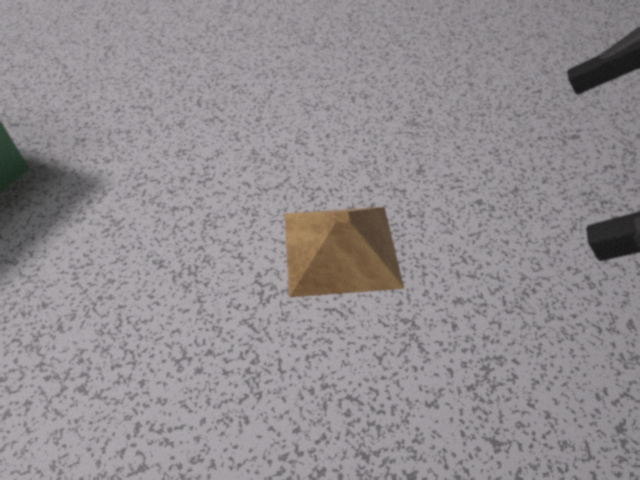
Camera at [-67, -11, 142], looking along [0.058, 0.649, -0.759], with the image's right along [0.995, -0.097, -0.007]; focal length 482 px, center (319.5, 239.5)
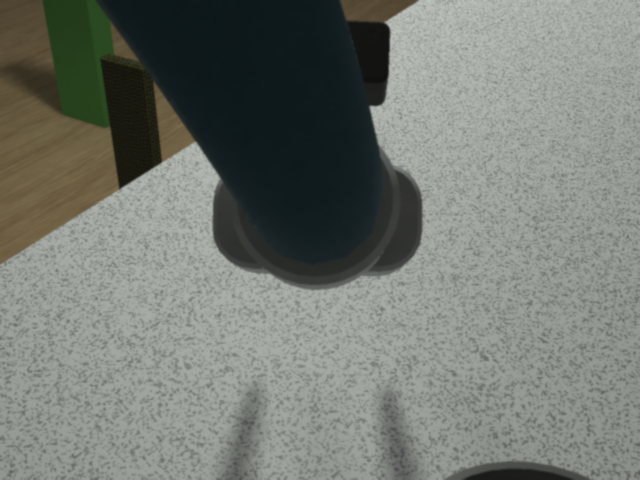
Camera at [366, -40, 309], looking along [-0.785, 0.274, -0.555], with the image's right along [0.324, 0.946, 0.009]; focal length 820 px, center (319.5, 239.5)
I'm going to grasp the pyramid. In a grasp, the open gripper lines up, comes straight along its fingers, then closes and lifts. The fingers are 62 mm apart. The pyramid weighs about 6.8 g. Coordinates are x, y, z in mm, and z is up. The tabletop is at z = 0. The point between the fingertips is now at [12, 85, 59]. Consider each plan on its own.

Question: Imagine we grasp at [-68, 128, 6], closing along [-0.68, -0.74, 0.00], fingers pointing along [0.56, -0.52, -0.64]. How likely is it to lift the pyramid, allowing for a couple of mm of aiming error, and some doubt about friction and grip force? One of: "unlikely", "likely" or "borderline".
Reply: unlikely

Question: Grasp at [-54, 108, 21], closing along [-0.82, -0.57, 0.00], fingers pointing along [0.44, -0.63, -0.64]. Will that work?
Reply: No.

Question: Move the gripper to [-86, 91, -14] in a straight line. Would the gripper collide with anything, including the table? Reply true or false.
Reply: true
